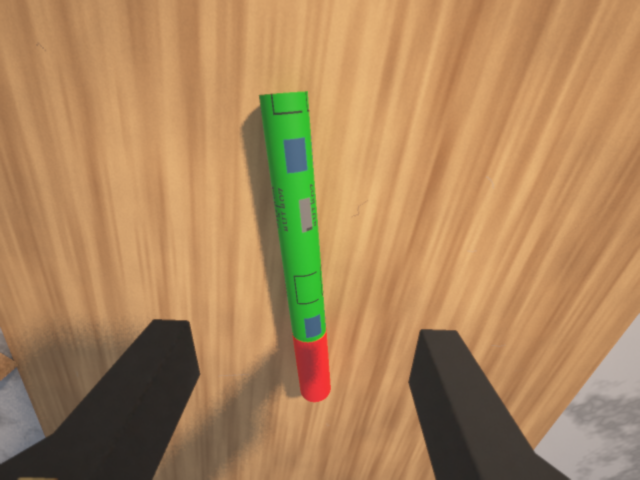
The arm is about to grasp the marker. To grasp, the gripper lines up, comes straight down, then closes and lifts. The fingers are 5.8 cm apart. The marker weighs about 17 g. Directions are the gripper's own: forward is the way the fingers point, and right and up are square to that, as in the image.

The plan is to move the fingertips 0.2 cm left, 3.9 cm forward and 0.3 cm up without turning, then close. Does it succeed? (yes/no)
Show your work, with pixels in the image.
Open fingertips: (230, 265) and (383, 270)
Their height above the table: 1.9 cm
Way in: clear.
Between the pads: nothing. They close 0.3 cm short of it.
Answer: no
